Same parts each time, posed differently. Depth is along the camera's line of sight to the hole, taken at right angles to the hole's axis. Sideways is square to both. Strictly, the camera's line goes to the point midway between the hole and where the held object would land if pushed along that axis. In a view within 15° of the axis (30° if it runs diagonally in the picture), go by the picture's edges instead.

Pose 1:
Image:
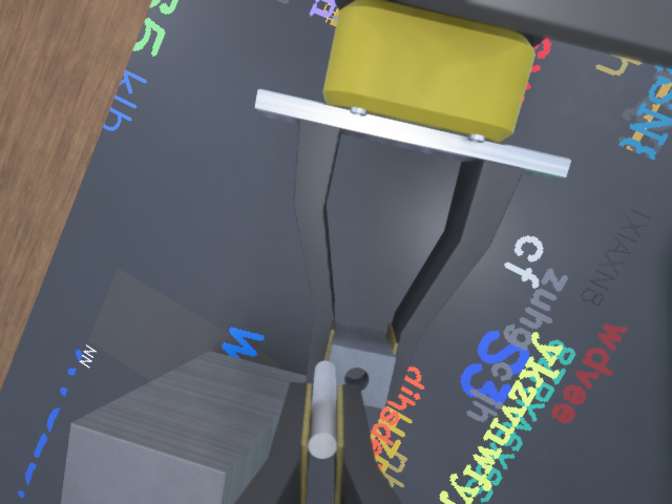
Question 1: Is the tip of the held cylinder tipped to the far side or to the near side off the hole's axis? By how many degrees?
7 degrees to the near side

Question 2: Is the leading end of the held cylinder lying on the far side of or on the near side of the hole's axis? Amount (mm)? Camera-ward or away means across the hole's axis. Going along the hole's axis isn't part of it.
4 mm to the near side

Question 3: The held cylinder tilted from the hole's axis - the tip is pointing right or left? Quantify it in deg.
1 degree right

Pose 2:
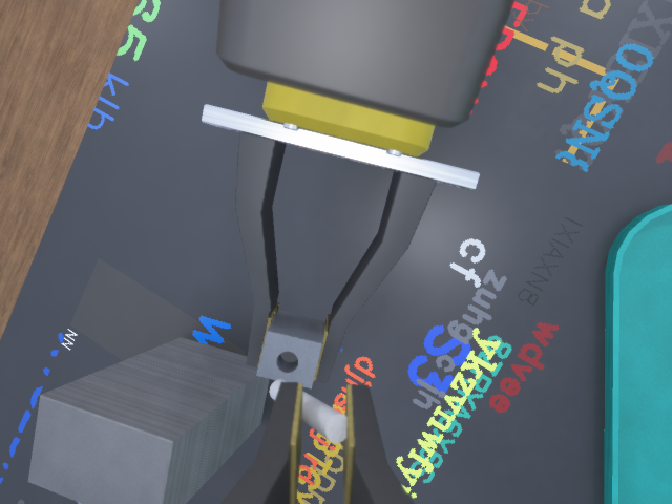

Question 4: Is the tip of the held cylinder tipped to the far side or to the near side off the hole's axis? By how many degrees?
16 degrees to the far side

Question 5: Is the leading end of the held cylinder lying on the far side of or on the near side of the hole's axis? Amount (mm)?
2 mm to the far side

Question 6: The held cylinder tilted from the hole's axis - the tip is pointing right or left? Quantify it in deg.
23 degrees left

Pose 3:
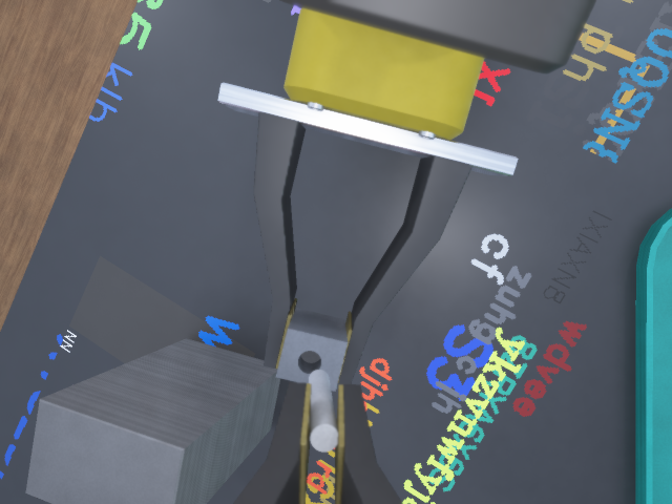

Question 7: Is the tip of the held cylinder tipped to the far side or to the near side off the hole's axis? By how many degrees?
1 degree to the far side

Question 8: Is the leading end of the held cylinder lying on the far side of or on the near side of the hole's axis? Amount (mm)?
3 mm to the far side

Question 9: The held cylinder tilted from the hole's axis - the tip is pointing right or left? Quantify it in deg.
3 degrees left

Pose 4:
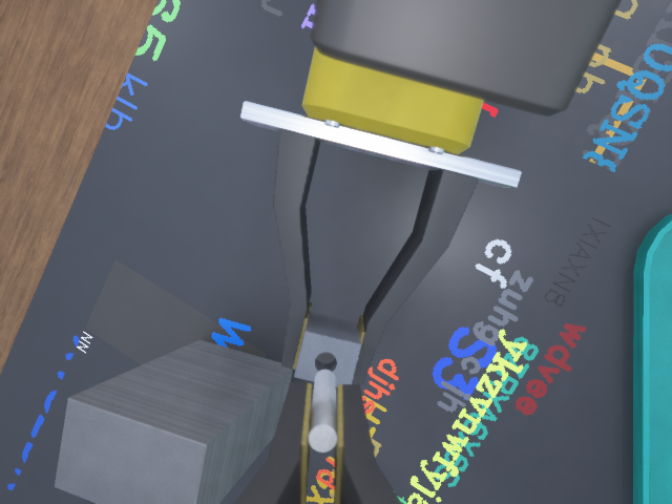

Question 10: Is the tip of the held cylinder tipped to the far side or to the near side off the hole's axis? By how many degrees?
0 degrees

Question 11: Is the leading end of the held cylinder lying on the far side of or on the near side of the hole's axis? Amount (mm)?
0 mm

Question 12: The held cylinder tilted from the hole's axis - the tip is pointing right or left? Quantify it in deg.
0 degrees

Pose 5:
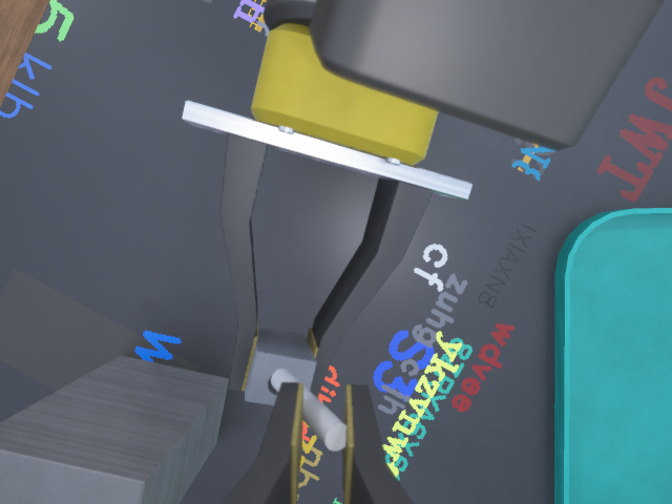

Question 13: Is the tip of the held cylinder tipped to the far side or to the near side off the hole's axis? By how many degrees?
4 degrees to the near side

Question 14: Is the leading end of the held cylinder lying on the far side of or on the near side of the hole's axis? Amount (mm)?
5 mm to the near side

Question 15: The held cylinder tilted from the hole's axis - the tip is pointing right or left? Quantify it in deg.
14 degrees left

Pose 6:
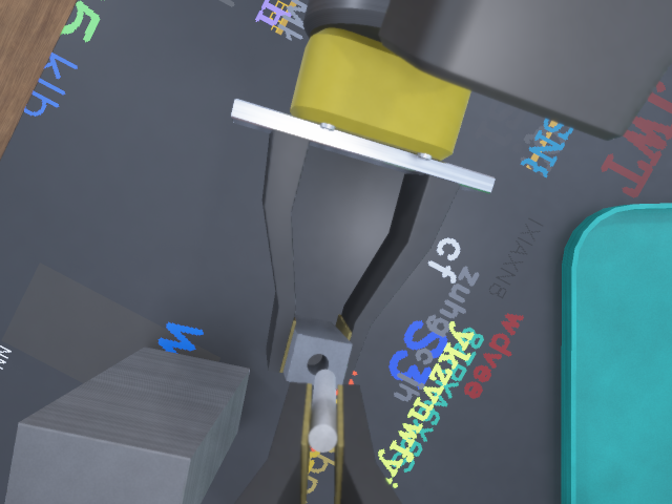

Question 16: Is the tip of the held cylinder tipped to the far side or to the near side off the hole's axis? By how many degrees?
7 degrees to the far side

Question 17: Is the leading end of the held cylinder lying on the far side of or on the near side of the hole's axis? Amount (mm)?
1 mm to the near side

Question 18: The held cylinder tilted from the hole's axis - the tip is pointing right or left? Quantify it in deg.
10 degrees right

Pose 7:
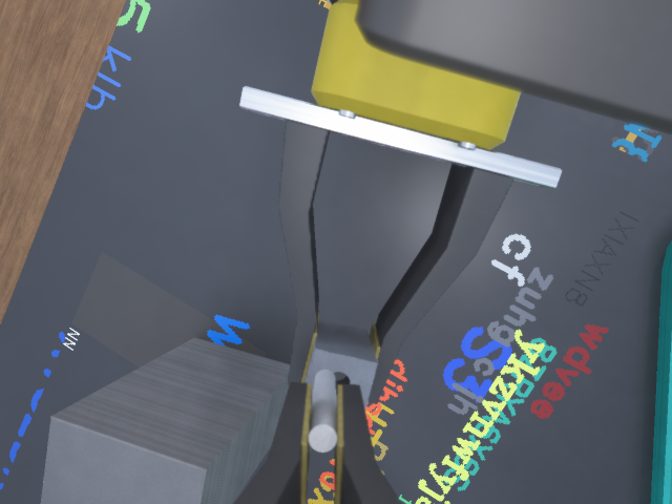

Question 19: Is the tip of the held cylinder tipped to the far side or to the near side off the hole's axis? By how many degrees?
3 degrees to the far side

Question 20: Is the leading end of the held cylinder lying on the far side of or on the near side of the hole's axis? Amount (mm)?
2 mm to the near side

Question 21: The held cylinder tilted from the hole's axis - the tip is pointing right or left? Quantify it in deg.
1 degree right

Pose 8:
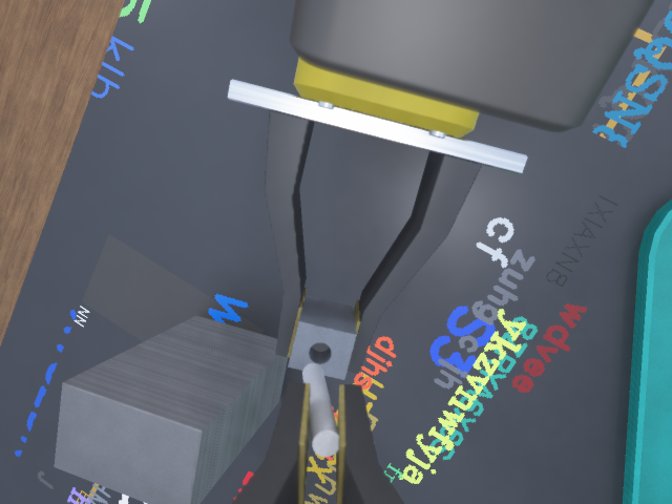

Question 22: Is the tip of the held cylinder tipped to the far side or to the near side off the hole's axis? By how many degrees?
1 degree to the far side

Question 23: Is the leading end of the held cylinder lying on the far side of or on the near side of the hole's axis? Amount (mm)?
1 mm to the far side

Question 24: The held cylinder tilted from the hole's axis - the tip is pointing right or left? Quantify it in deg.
7 degrees left
